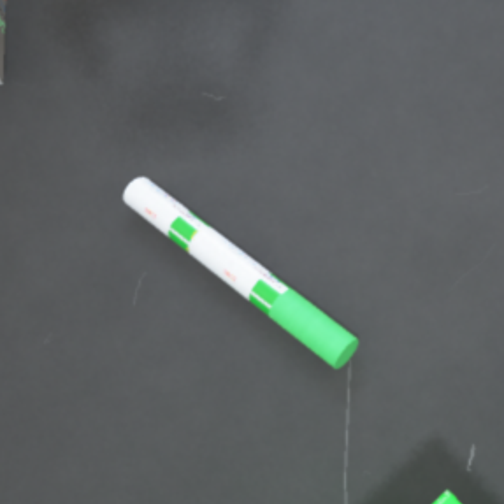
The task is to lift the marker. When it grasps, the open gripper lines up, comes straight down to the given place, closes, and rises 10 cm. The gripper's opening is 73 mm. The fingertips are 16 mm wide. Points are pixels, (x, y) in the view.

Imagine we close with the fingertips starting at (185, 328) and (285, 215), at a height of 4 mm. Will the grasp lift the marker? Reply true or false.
true
